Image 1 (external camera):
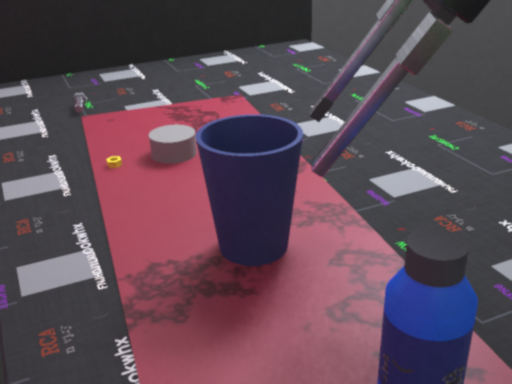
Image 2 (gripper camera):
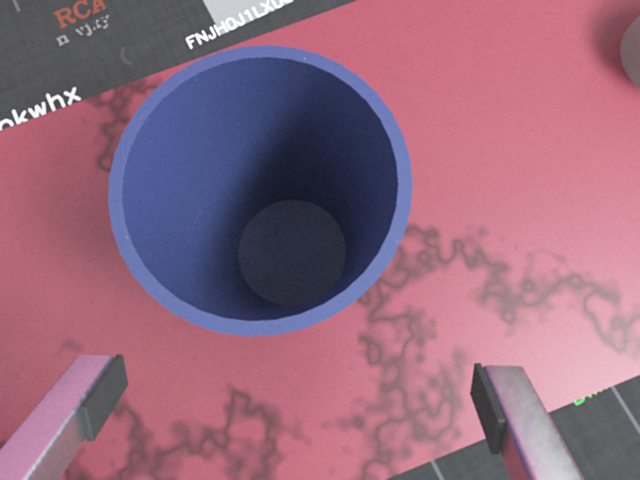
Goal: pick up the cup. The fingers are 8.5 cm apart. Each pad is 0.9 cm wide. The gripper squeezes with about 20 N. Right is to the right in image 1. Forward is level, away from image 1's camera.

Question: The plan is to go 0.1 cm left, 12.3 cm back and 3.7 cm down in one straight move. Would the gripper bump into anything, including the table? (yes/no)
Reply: yes
